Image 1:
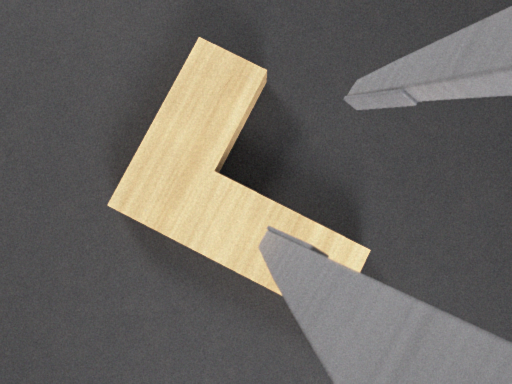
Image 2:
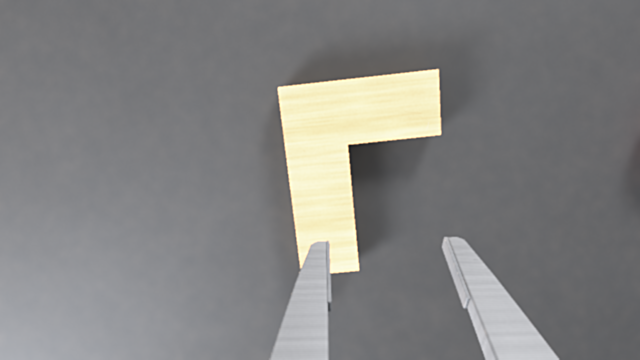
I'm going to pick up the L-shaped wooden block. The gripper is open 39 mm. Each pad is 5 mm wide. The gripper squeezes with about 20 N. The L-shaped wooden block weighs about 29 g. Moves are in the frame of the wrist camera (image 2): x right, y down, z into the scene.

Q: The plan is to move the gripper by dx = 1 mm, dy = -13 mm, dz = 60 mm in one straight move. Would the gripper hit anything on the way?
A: Yes.
